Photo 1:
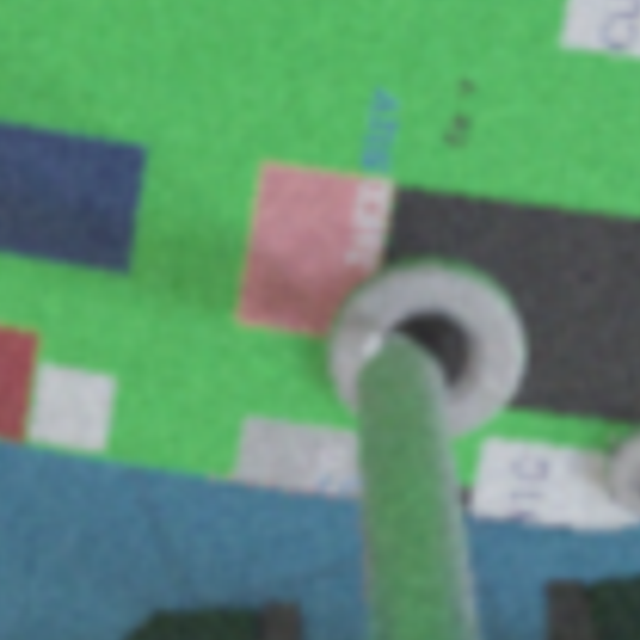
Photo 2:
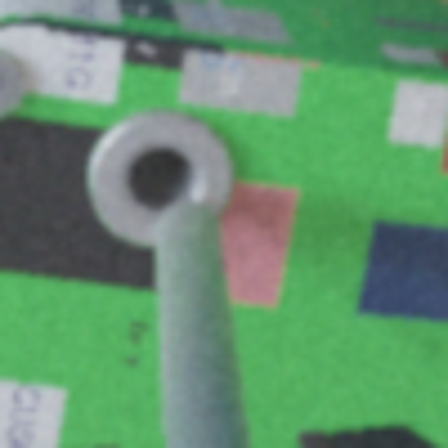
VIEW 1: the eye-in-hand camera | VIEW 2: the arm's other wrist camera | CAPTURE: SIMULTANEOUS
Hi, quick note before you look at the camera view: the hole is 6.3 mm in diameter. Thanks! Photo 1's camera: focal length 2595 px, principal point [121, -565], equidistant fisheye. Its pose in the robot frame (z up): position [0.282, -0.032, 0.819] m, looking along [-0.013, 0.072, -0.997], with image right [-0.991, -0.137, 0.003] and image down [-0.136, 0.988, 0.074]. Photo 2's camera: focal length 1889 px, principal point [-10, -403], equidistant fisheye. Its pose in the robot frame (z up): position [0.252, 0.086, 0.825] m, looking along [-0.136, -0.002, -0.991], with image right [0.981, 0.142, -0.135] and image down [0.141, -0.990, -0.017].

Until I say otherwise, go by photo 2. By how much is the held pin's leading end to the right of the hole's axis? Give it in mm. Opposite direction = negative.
1.7

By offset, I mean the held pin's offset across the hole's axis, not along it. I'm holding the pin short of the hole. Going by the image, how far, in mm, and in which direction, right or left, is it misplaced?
1.7 mm, right

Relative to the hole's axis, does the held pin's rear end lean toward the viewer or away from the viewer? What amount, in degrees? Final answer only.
1° away

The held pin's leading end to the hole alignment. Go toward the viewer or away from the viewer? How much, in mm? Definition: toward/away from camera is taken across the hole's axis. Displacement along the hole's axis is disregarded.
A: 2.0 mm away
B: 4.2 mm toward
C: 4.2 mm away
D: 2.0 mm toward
D

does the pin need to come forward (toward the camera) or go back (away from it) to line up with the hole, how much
forward, 2.0 mm

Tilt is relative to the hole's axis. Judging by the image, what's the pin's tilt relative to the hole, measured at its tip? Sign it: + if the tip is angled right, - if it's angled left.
2°
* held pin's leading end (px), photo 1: [394, 338]
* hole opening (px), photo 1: [425, 359]
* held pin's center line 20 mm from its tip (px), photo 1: [405, 461]
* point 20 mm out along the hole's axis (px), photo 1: [427, 492]
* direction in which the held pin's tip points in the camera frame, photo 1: [0.07, -0.03, 1.00]
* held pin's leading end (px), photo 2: [184, 199]
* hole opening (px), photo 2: [161, 182]
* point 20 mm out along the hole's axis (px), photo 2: [176, 257]
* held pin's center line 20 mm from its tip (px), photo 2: [192, 282]
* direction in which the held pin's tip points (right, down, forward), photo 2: [0.07, -0.03, 1.00]
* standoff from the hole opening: 0.2 mm
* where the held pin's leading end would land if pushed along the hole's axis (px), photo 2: [184, 198]
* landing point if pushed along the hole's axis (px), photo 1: [394, 337]
